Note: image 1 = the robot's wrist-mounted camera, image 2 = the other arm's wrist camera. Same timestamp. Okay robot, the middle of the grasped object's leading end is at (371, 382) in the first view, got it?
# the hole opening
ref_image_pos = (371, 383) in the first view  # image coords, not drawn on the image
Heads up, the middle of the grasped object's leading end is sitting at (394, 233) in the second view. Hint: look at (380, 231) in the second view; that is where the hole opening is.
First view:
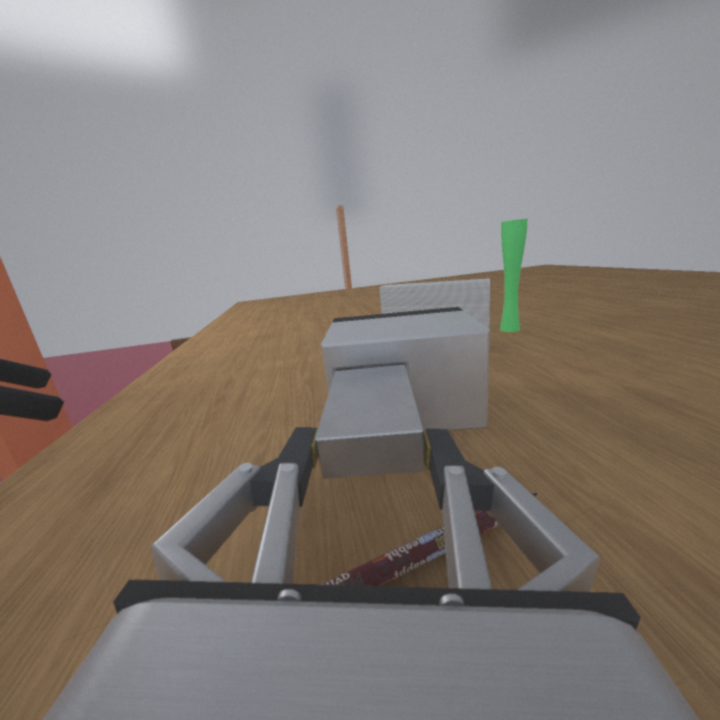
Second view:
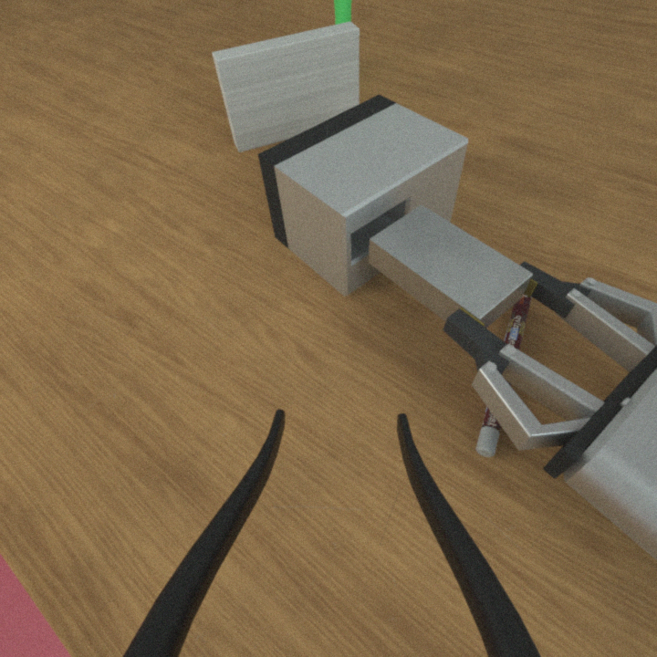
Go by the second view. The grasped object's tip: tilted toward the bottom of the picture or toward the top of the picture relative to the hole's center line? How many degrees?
0 degrees
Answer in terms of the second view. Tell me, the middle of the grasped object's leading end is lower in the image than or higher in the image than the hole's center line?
higher
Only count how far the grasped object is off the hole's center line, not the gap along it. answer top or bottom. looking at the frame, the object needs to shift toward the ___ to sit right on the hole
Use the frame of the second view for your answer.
bottom
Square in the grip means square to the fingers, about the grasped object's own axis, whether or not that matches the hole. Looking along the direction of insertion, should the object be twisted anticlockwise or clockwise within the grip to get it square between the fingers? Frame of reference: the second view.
clockwise
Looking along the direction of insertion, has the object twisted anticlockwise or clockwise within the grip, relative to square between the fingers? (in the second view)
anticlockwise
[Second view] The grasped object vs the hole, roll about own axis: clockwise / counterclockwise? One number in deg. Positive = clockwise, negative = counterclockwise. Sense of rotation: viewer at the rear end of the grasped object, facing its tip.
-1
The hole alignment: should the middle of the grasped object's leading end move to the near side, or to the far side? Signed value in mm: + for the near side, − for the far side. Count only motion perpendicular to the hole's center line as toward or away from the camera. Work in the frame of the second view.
-4.4
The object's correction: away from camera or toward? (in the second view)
Away from the camera.
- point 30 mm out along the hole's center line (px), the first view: (371, 402)
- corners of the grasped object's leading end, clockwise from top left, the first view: (336, 371), (403, 365), (405, 392), (340, 398)
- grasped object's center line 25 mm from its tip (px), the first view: (371, 398)
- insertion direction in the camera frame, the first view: [0.03, -0.32, 0.95]
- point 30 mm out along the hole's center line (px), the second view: (414, 255)
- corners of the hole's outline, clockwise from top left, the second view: (353, 234), (408, 200), (405, 228), (353, 262)
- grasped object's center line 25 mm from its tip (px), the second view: (424, 253)
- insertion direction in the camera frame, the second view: [-0.64, -0.60, 0.48]
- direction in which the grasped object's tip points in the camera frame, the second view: [-0.64, -0.60, 0.48]
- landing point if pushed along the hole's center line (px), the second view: (381, 224)
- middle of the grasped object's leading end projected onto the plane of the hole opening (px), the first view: (371, 375)
